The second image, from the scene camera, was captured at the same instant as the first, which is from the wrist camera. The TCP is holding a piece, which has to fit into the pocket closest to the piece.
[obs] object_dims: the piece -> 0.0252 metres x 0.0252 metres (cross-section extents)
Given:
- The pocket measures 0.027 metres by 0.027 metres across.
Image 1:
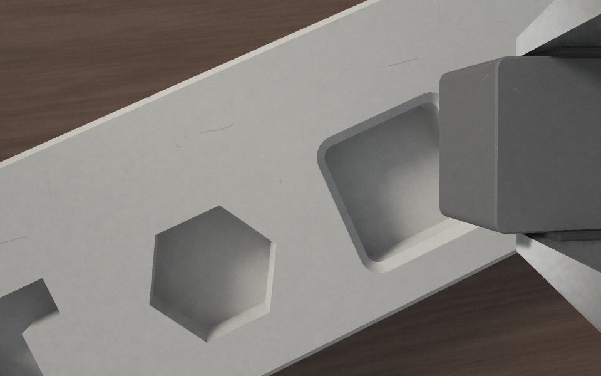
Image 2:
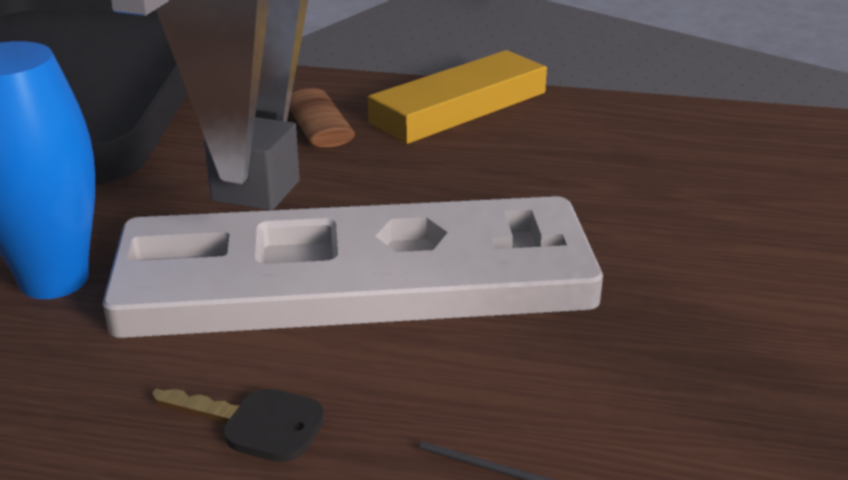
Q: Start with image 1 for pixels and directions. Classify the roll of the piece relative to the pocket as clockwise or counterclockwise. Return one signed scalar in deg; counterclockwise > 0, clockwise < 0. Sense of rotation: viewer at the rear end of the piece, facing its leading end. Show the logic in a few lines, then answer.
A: Across its leading end, its midline runs from [506, 214] to [507, 72]
Matched to the pocket, that would run from [533, 208] to [480, 78]
So it's rolled about 24° clockwise
Answer: -24
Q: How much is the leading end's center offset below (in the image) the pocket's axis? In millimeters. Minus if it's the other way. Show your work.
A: Leading end at [506, 144], pocket at [405, 182]
Gap along the axis ≈ 24.4 mm
Pushed straight in, it lands at [456, 145]
Its miss has a component of 40.8 px up in the image
Scale that way ≈ 4.74 px/mm
Offset = 40.8 / 4.74 = 8.6 mm
Answer: -8.6
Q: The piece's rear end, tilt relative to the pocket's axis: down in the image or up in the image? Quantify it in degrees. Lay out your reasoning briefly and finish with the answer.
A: Leading end at [506, 144]
20 mm back along its center line: [566, 144]
If it were straight, that would be at [565, 142]
The difference has a component of 1.7 px down in the image
At about 6.77 px/mm, that's 1.7 / 6.77 = 0.3 mm
Its rear end leans asin(0.3 / 20) = 1° that way, so its leading end points up in the image
Answer: down, 1°
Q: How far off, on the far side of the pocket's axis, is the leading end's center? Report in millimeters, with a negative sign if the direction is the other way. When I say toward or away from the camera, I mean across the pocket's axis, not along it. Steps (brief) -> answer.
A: Image 1: leading end at [506, 144], pocket at [405, 182]
Image 2: leading end at [255, 189], pocket at [296, 240]
Let g be the gap along the axis, d the offset away from image 1's camera, and s the offset downward in image 1
s ≈ -8.6 mm
In image 1 it looks 16.4 mm out along the axis: 0.29 g + 0.95 d + 0.1 s = 16.4
In image 2 it looks 19.6 mm out along the axis: 0.85 g + 0.26 d + 0.46 s = 19.6
Solving: g = 24.4 mm, d = 10.7 mm
Answer: +10.7
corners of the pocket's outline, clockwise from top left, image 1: [322, 151], [437, 97], [486, 213], [374, 267]
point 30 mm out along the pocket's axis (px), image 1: [457, 191]
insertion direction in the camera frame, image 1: [-0.14, -0.05, 0.99]
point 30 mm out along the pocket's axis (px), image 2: [291, 171]
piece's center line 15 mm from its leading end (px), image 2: [252, 153]
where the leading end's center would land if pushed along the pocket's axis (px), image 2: [261, 245]
